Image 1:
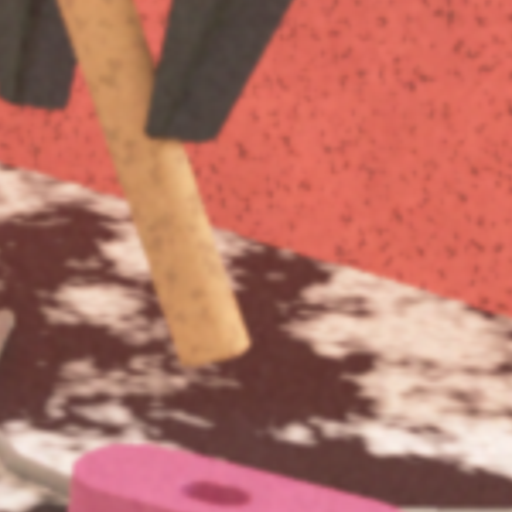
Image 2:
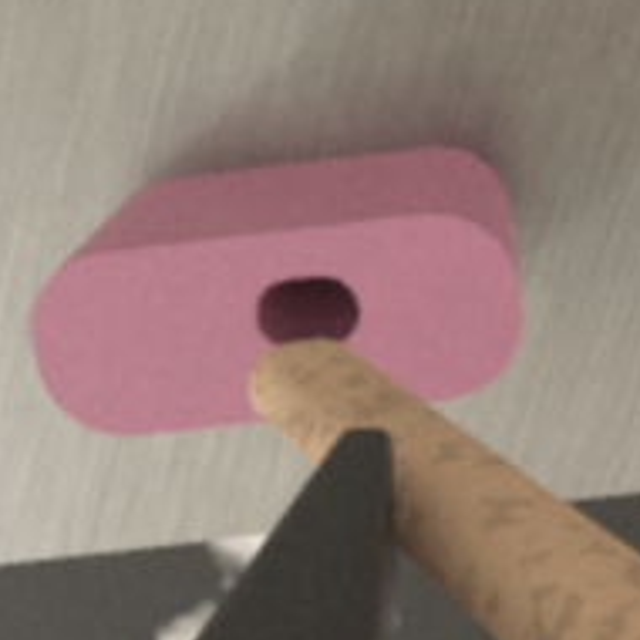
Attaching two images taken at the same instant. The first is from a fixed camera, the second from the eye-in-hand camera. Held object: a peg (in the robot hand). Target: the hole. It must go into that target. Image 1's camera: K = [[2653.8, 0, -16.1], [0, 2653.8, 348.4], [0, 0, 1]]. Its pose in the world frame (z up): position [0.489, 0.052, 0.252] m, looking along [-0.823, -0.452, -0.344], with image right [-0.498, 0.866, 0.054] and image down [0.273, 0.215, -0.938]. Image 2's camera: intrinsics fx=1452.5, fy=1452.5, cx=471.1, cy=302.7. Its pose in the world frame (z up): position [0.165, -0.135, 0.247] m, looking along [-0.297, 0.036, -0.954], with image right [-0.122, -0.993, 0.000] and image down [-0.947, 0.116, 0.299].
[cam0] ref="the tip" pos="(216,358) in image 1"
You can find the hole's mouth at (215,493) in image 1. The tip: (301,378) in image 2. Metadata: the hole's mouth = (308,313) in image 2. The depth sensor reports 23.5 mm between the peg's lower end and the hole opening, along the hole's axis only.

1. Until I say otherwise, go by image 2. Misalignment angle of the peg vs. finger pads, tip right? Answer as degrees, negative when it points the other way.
-26
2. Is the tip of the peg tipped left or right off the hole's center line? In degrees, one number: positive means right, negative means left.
-24
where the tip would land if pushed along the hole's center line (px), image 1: (204,490)
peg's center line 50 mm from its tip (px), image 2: (525,563)
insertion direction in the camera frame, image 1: [-0.05, 0.94, 0.34]
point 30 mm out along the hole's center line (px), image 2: (276,404)
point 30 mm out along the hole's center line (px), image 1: (230,322)
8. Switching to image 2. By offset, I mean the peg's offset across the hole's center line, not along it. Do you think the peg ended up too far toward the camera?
Yes
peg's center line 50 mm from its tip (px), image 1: (118,66)
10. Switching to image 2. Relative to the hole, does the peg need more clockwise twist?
No.
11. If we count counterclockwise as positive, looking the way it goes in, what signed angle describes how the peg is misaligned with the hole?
-7°
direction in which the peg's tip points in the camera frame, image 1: [0.32, 0.94, 0.10]
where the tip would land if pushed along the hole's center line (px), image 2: (323,310)
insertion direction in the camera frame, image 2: [0.00, -0.30, 0.95]
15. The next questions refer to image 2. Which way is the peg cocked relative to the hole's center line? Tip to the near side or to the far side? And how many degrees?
far side, 11°
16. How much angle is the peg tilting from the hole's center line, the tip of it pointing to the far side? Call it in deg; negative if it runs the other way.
+11
